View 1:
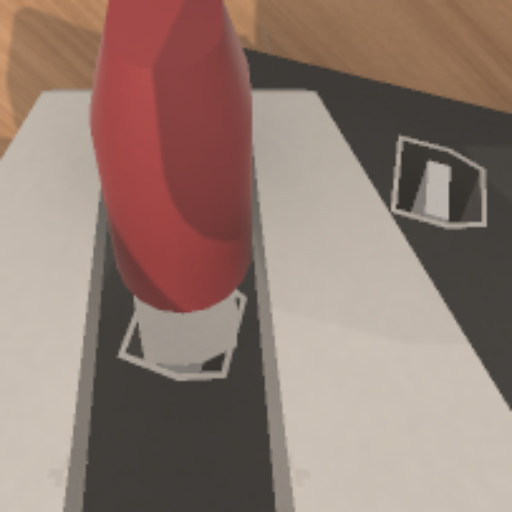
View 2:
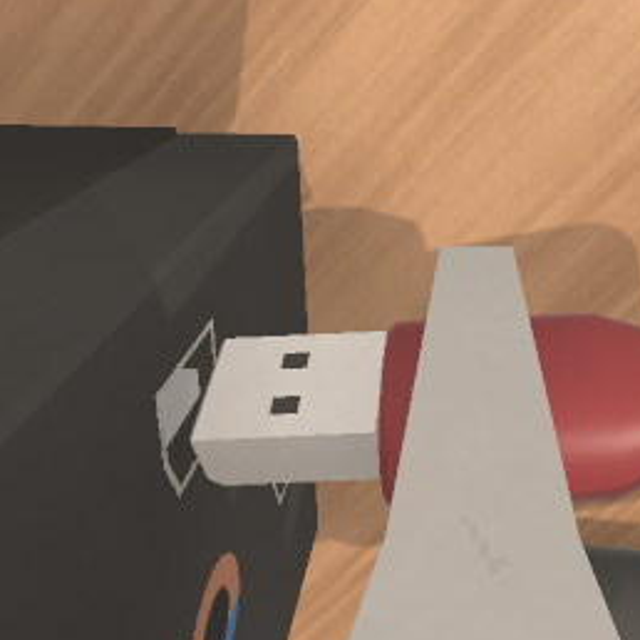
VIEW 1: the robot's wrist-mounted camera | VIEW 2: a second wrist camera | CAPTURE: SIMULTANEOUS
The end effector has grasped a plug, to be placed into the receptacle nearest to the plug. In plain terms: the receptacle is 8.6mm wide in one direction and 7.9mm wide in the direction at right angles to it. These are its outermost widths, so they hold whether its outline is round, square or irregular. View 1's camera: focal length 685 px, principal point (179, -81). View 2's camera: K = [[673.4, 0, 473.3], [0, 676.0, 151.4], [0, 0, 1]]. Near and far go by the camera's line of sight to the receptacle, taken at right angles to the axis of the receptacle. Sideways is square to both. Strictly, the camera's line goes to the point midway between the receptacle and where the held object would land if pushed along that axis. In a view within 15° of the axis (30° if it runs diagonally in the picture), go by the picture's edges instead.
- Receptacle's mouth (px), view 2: (192, 408)
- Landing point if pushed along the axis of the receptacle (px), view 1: (190, 324)
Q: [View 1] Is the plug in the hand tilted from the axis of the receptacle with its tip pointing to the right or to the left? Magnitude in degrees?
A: Right, 3.3°
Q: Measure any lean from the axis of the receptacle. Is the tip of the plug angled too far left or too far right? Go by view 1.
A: Too far right
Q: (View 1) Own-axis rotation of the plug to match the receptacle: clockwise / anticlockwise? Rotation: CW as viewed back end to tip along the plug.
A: Clockwise
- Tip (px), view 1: (191, 312)
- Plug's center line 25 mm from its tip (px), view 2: (574, 402)
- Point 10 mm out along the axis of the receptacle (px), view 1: (187, 254)
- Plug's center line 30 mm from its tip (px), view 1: (167, 49)
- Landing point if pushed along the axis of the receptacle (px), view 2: (190, 418)
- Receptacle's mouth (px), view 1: (187, 318)
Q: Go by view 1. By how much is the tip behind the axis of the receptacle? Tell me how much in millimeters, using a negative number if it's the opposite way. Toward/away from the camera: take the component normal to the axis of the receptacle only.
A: -1
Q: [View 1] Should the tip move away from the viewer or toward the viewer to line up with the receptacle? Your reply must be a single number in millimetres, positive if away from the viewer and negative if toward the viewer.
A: 1
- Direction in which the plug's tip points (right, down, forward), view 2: [-1.00, 0.05, 0.00]
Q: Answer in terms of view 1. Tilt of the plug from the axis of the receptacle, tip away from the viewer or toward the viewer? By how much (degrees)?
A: Toward, 1.4°
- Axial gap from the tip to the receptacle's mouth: 2 mm
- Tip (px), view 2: (219, 418)
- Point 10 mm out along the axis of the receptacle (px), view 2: (334, 410)
